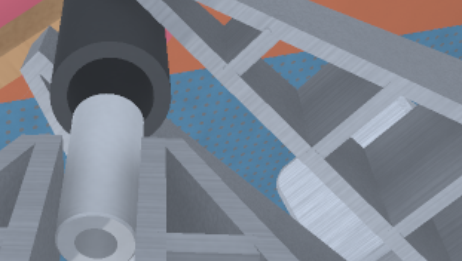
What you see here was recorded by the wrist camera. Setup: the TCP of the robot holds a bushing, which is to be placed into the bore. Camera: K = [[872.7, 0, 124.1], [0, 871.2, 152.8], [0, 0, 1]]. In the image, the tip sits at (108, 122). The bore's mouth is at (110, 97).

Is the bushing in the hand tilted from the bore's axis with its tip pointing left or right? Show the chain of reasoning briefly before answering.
Tip at (108, 122)
10 mm back along its center line: (102, 182)
If it were straight, that would be at (106, 171)
The difference has a component of 4.2 px left
At about 9.83 px/mm, that's 4.2 / 9.83 = 0.4 mm
Its back end leans asin(0.4 / 10) = 2° that way, so its tip points right
=> Right
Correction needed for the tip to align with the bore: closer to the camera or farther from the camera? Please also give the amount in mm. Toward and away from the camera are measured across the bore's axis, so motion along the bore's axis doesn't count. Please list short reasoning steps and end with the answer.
Tip at (108, 122), bore at (110, 97)
Gap along the axis ≈ 9.6 mm
Pushed straight in, it lands at (109, 82)
Its miss has a component of 14.1 px closer to the camera
Scale that way ≈ 7.33 px/mm
Offset = 14.1 / 7.33 = 1.9 mm
=> Farther, 1.9 mm
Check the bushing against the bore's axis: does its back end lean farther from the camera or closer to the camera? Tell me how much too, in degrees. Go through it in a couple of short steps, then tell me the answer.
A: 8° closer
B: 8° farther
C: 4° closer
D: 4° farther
If it were straight, the bushing would be seen about 30° from end-on
It's seen about 38° from end-on
Its back end leans 38 - 30 = 8° farther from the camera, so its tip points closer to the camera
=> B
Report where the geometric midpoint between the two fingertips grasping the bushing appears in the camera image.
(102, 178)
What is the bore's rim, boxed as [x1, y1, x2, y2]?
[66, 57, 153, 134]
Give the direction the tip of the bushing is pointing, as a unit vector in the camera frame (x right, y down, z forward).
[0.05, -0.64, 0.76]
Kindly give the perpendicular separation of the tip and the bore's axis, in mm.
1.9 mm
